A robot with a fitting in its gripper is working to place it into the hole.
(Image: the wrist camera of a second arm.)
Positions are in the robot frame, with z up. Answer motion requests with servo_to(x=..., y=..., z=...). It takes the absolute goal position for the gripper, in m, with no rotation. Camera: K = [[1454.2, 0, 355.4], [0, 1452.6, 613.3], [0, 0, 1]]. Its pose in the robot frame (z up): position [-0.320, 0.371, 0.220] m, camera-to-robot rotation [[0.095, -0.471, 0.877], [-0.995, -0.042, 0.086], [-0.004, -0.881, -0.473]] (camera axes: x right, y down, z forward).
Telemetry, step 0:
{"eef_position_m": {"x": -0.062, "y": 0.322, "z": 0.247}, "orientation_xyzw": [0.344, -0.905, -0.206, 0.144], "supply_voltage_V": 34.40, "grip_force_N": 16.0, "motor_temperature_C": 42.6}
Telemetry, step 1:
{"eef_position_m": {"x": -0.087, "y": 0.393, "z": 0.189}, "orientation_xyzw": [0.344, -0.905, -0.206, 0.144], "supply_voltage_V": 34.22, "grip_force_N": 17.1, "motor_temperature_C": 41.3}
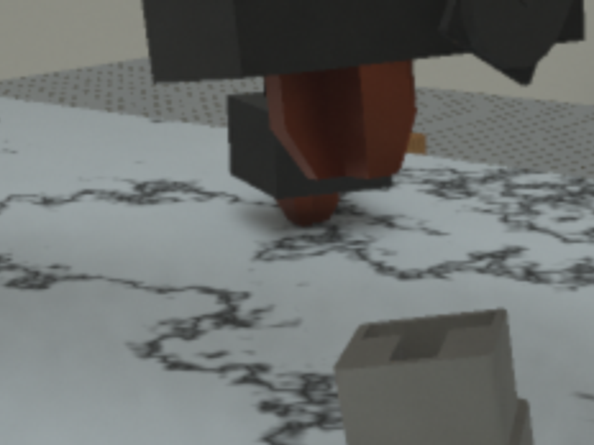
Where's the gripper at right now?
{"x": -0.087, "y": 0.393, "z": 0.189}
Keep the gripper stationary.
servo_to(x=-0.087, y=0.393, z=0.189)
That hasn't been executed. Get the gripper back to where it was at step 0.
servo_to(x=-0.062, y=0.322, z=0.247)
